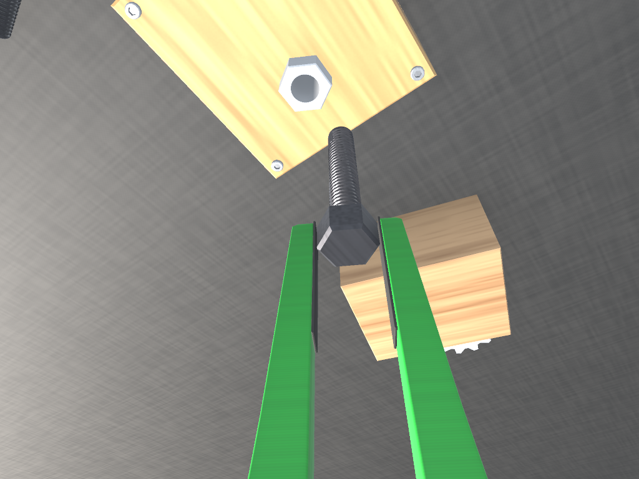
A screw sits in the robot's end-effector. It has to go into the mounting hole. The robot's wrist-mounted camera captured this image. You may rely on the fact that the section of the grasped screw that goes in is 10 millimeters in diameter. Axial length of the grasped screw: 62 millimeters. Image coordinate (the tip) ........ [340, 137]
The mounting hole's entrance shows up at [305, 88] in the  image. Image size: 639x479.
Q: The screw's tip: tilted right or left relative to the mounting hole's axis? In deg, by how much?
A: 0.0°
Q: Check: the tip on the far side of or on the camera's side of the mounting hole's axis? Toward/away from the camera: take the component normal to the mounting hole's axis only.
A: far side
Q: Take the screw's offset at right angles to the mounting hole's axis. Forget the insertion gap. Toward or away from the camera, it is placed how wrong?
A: Too far away from the camera
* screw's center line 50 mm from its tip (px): [346, 220]
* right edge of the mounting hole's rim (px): [319, 88]
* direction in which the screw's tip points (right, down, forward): [0.00, -0.67, 0.75]
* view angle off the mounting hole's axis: 22.9°
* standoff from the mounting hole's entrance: 0.0024 m
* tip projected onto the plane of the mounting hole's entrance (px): [340, 134]
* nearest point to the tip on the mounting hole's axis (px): [304, 91]
